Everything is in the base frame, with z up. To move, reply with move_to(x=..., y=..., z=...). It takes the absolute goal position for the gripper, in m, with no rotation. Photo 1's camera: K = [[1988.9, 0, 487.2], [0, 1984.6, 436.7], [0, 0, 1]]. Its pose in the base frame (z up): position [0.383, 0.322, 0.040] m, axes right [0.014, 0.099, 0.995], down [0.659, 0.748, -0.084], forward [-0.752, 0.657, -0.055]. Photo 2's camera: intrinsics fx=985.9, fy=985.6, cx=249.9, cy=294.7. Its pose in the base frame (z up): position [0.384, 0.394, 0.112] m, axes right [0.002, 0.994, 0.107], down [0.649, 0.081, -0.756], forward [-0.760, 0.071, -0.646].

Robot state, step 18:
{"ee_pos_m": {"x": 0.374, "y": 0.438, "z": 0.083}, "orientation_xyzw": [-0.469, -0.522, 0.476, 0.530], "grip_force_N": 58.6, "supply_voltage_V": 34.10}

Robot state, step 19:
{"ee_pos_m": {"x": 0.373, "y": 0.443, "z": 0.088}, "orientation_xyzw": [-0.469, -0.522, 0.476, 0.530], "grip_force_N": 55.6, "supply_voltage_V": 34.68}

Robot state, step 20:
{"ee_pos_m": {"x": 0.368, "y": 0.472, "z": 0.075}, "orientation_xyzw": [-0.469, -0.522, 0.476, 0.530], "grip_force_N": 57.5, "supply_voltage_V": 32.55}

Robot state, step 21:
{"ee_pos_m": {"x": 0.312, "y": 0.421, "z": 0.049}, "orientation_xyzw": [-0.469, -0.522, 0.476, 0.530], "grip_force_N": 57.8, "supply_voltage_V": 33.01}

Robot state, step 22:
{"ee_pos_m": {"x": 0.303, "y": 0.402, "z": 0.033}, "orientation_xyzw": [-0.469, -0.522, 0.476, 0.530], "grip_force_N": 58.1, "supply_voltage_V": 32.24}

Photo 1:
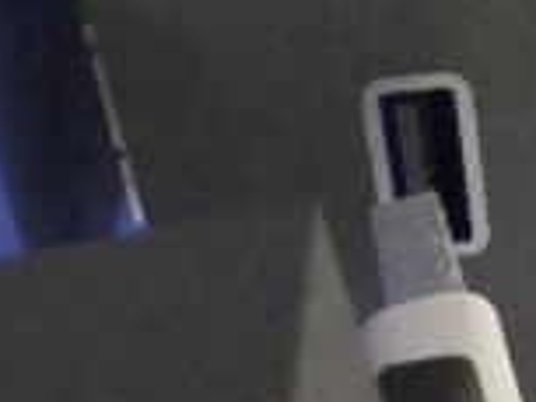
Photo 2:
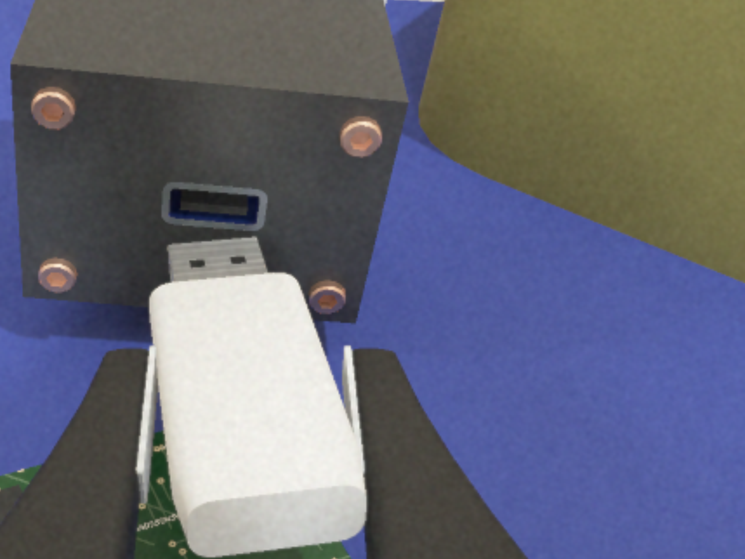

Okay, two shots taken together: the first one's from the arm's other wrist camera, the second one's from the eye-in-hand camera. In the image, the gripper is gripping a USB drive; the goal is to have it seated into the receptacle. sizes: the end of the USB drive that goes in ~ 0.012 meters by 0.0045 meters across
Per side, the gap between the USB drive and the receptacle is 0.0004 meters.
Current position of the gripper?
{"x": 0.303, "y": 0.402, "z": 0.033}
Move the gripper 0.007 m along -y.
move_to(x=0.303, y=0.395, z=0.033)
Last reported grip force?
58.1 N
